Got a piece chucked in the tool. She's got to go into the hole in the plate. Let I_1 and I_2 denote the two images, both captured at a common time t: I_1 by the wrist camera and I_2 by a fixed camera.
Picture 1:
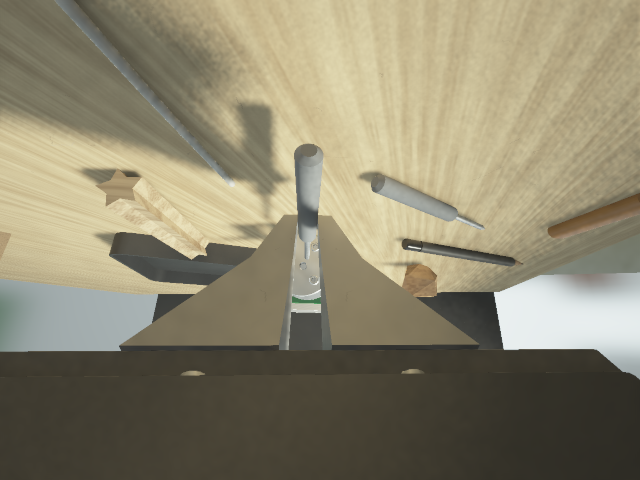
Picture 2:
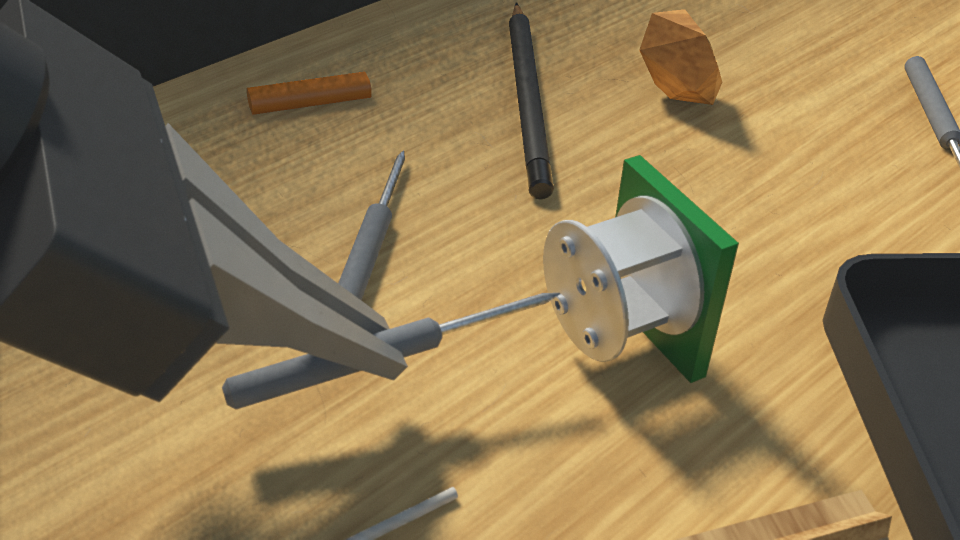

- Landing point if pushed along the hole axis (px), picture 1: (308, 261)
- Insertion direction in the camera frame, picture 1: [0.09, 0.31, 0.95]
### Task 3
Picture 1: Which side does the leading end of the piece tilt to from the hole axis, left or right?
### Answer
Left
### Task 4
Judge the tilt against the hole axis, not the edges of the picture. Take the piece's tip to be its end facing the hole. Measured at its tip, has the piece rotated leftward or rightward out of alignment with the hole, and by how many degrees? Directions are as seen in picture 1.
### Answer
Leftward, 8°
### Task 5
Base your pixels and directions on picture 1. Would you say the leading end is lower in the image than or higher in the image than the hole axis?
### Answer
Higher
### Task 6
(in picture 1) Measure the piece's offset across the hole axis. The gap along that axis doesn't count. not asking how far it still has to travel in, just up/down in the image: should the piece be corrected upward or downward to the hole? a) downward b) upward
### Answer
a
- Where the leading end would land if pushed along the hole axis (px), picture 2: (574, 288)
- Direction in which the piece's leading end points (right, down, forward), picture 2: [0.93, -0.27, 0.24]
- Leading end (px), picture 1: (307, 259)
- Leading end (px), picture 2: (560, 293)
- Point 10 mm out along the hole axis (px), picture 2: (552, 296)
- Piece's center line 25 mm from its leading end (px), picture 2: (481, 317)
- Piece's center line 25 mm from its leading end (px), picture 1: (307, 245)
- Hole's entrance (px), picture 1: (303, 266)
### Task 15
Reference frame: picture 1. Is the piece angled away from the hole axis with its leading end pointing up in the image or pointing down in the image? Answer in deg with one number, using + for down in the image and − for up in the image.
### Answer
5
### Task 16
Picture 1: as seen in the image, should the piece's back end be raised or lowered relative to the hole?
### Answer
it should be lowered.
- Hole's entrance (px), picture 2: (581, 286)
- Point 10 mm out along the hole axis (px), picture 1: (300, 262)
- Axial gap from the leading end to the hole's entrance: 5.0 mm
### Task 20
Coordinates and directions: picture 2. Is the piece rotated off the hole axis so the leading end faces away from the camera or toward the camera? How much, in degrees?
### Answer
9 deg toward
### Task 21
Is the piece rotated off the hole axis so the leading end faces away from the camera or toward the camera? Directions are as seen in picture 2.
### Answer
Toward
